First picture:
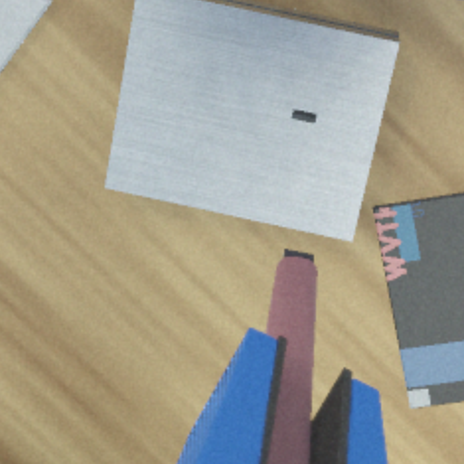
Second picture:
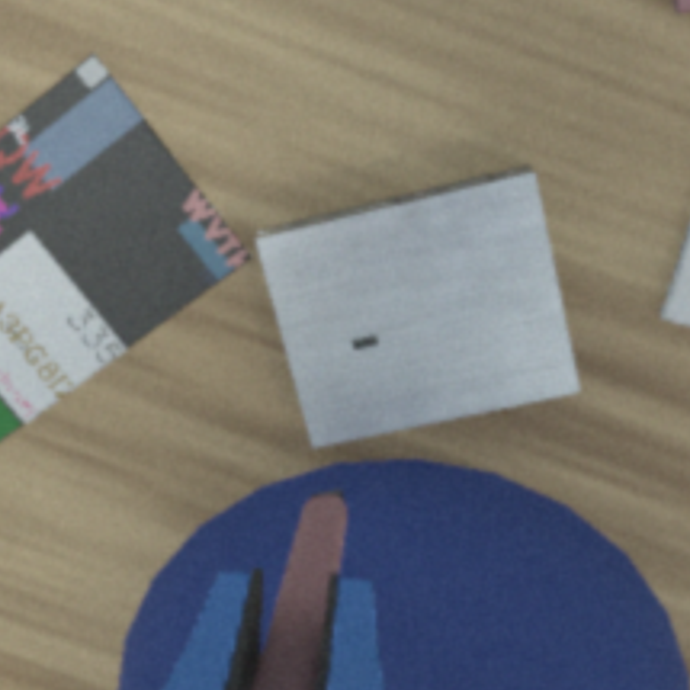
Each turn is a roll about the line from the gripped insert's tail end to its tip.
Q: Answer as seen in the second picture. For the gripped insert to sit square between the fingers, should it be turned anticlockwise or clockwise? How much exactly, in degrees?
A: clockwise, 16°
